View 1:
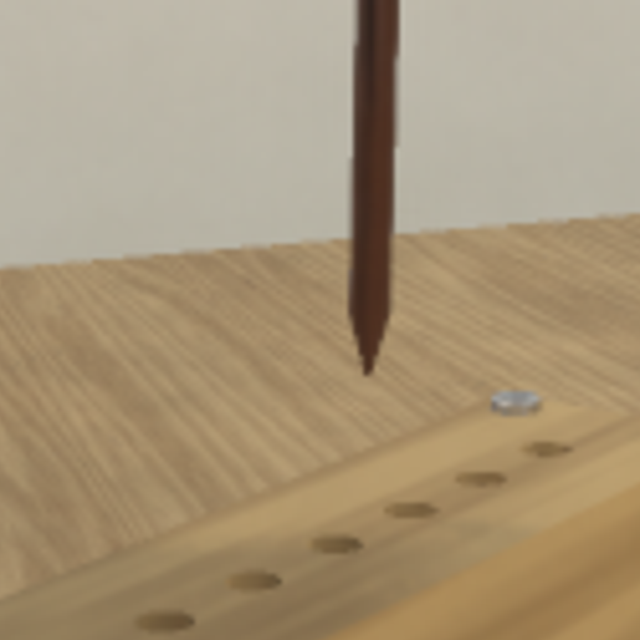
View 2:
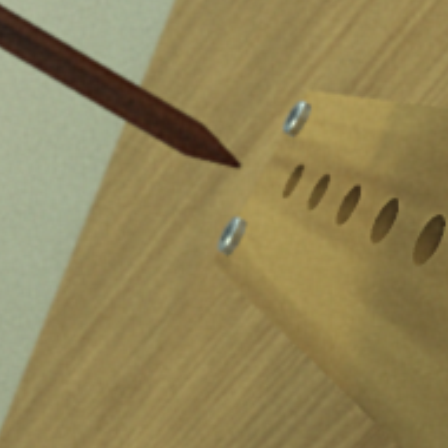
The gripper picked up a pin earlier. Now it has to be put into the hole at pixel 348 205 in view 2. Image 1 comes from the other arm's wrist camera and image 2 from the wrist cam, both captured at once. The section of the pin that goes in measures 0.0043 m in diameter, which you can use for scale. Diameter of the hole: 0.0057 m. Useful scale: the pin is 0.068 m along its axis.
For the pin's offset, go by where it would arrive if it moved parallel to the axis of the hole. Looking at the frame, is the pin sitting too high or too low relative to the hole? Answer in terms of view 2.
Too low
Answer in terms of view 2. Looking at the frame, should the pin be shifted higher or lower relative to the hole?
Higher
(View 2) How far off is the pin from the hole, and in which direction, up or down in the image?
2.6 mm down
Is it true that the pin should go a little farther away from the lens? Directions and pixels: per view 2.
Yes
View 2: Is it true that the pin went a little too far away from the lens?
No
